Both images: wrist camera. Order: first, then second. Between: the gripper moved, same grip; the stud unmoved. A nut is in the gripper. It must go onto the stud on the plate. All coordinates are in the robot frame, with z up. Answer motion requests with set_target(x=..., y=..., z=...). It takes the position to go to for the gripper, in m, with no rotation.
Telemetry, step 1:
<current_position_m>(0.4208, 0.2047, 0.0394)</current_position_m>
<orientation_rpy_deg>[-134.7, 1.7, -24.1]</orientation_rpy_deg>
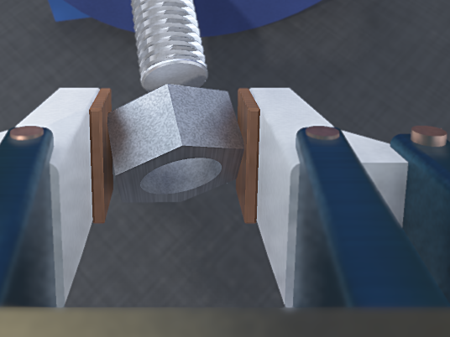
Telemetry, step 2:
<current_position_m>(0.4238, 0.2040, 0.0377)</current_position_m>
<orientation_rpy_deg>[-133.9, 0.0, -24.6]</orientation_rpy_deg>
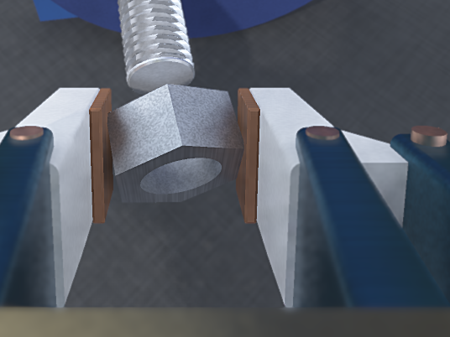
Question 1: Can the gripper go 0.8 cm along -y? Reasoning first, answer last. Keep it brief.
Now at (0.4238, 0.2040, 0.0377)
Move by (0.0000, -0.0080, 0.0000)
x: 0.4238 + 0.0000 = 0.4238
y: 0.2040 - 0.0080 = 0.1960
z: 0.0377 + 0.0000 = 0.0377
So: set_target(x=0.4238, y=0.1960, z=0.0377)

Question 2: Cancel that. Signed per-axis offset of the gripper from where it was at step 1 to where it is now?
(0.0030, -0.0007, -0.0017)
